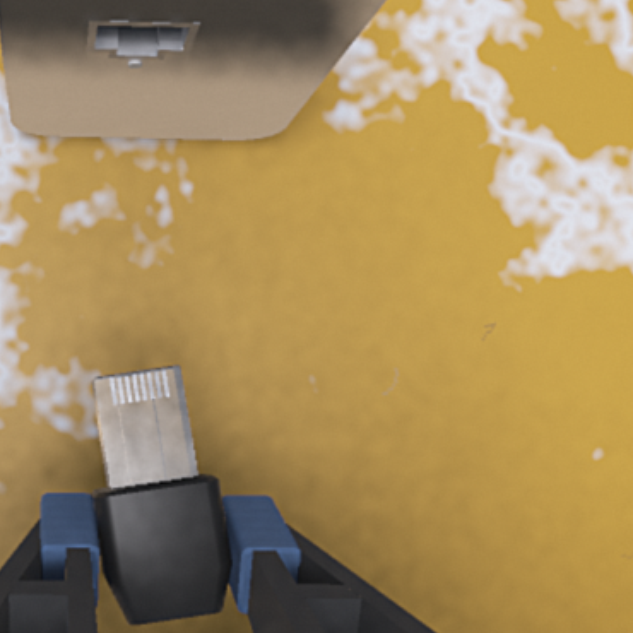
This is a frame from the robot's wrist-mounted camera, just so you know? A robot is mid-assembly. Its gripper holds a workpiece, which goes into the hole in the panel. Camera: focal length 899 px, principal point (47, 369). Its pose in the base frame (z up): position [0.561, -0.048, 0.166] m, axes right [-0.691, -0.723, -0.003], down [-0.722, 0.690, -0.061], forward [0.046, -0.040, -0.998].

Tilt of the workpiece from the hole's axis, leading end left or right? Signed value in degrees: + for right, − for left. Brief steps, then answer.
Leading end at (134, 373)
30 mm back along its center line: (169, 595)
If it were straight, that would be at (130, 596)
The difference has a component of 38.2 px right
At about 7.54 px/mm, that's 38.2 / 7.54 = 5.1 mm
Its tail end leans asin(5.1 / 30) = 10° that way, so its leading end points left
Answer: -10
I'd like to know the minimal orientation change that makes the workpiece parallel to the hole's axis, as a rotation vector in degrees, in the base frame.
[-1, -1, -10]
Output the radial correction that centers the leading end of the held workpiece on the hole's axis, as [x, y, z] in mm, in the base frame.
[0.0, 0.0, 1.8]
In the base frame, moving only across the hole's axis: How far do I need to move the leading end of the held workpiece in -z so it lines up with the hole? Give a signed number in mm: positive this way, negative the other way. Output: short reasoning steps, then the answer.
Move right ≈ 0.1 mm, along [-0.70, -0.70, 0.09]
Move away from the camera ≈ -1.8 mm, along [-0.07, -0.07, -1.00]
z: 0.1 × 0.09 + -1.8 × -1.0 = 1.8 mm
Answer: -1.8
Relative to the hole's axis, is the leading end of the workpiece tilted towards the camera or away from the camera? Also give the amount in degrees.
away, 1°
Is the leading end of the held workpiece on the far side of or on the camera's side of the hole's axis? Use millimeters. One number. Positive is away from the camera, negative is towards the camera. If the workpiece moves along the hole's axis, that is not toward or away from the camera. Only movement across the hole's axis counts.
1.8
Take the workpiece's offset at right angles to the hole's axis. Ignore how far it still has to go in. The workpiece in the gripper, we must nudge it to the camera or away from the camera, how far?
To the camera, 1.8 mm.
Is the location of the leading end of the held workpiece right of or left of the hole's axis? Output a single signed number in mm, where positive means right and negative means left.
-0.1
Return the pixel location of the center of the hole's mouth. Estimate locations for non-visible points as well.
(140, 37)
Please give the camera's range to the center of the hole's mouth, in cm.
13.2 cm
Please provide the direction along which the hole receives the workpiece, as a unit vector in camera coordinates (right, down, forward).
[0.02, -1.00, 0.06]
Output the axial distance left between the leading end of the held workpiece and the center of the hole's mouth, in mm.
46.0 mm
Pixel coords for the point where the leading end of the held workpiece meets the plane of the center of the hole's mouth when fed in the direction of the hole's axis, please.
(140, 43)
